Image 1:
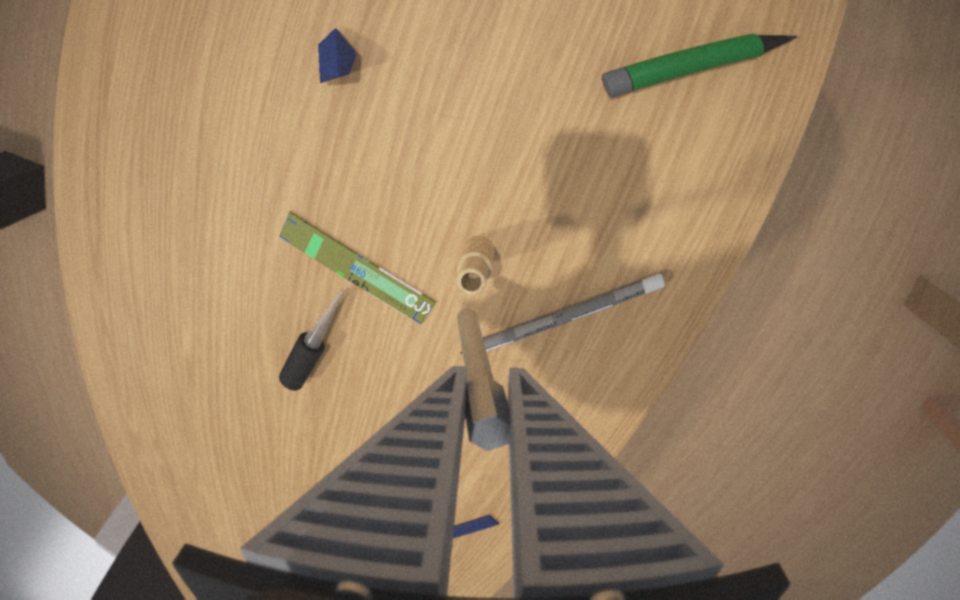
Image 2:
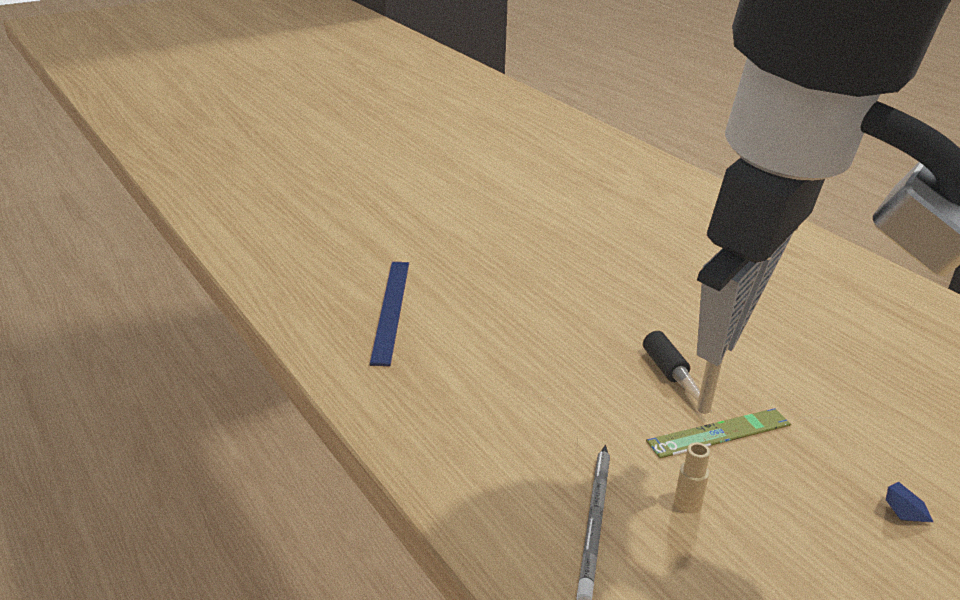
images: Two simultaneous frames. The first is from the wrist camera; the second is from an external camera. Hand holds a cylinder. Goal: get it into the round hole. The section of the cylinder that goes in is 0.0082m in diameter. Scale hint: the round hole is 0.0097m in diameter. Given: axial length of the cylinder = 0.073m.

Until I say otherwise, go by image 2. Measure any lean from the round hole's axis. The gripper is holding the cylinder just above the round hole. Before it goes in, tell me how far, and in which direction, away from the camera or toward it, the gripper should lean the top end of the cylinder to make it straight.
12 degrees, away from the camera
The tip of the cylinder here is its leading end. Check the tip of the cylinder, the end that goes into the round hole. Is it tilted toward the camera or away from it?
Away from it
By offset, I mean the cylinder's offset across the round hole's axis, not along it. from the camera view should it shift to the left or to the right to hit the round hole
to the right
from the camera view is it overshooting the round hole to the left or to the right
to the left
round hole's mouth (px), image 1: x=471, y=282
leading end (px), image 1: x=466, y=317
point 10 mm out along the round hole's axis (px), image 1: x=469, y=291
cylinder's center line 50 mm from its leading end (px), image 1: x=481, y=386
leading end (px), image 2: x=703, y=408
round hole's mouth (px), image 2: x=698, y=449
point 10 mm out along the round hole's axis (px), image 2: x=701, y=437
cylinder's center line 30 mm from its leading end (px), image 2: x=711, y=374
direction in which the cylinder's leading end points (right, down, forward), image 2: [0.03, 0.72, 0.69]
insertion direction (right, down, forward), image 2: [-0.02, 0.84, 0.54]
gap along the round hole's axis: 32 mm
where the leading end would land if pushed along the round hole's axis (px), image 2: x=695, y=449
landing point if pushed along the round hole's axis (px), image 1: x=474, y=285
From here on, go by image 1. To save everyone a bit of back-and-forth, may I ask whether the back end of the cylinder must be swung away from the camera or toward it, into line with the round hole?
Away
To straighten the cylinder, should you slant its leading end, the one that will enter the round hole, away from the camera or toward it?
toward
